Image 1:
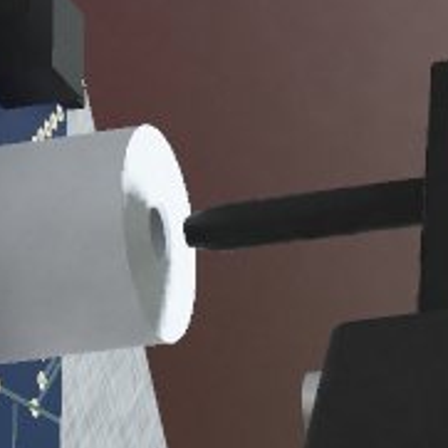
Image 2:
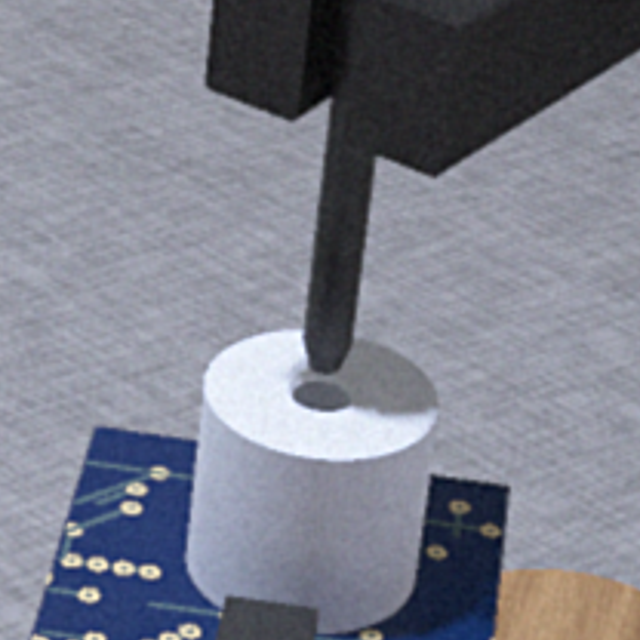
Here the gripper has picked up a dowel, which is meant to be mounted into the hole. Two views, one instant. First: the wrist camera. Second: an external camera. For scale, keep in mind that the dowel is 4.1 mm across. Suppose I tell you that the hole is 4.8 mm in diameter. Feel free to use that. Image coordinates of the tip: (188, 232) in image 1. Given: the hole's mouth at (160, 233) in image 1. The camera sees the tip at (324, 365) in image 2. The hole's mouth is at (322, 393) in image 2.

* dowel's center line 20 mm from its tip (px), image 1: (415, 202)
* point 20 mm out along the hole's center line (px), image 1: (386, 202)
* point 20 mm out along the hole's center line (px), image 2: (349, 175)
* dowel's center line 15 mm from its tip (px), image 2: (344, 203)
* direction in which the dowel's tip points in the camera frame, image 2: [-0.11, 0.87, 0.49]
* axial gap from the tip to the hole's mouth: 2.4 mm
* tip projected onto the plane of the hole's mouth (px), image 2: (321, 391)
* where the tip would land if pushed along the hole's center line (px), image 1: (161, 236)
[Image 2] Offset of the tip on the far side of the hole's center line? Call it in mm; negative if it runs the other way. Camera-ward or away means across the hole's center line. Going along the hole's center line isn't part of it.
0.2
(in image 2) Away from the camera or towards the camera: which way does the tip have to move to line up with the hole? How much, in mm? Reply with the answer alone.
towards, 0.2 mm
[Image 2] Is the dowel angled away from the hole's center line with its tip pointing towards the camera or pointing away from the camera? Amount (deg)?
0°
